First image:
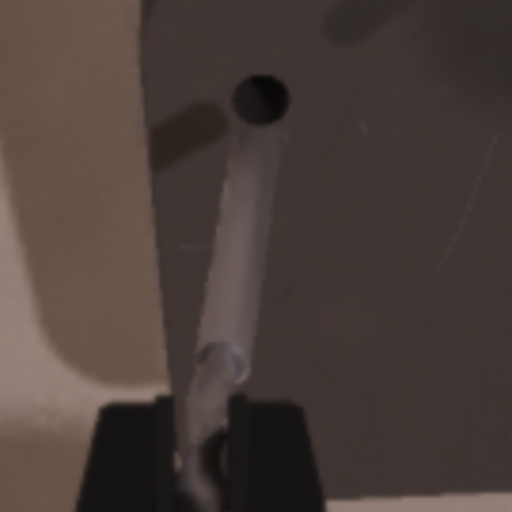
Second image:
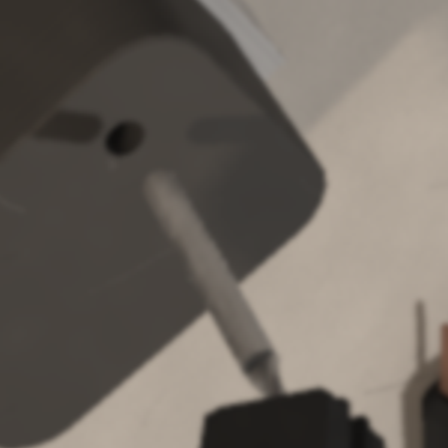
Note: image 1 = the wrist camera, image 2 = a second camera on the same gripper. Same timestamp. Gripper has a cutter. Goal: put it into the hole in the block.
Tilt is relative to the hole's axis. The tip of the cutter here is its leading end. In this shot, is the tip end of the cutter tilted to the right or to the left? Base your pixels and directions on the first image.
It's tilted to the right.
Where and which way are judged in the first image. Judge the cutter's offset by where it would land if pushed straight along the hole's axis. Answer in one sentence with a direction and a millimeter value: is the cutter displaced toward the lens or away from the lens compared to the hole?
It is displaced 1 mm toward the lens.
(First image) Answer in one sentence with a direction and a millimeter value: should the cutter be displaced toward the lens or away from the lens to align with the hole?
It should be displaced 1 mm away from the lens.
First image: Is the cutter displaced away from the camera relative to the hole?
No
